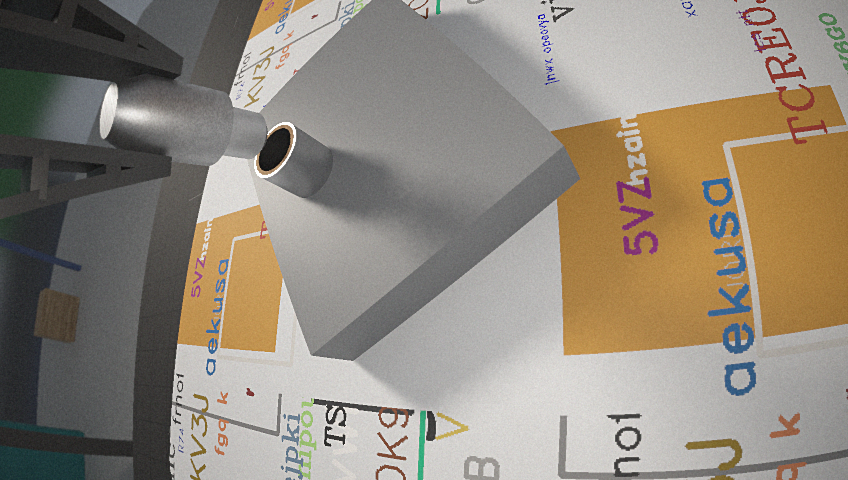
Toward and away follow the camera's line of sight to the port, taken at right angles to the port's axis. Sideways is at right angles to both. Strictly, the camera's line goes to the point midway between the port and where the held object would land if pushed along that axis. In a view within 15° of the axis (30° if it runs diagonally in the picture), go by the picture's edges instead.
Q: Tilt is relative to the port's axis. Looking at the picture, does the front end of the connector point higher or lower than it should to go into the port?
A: higher

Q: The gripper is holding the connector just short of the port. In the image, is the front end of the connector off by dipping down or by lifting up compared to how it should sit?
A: up

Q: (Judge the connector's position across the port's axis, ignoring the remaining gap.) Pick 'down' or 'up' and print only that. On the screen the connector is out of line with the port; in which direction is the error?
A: up

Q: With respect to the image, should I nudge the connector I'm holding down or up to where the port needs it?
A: down
